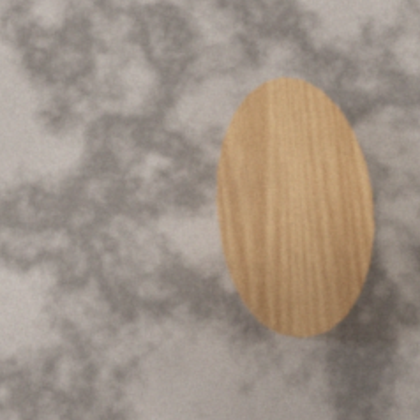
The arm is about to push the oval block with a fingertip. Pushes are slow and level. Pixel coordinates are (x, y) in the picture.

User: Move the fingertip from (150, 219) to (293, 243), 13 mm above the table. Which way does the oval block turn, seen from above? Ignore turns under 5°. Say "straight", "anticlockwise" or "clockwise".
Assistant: anticlockwise
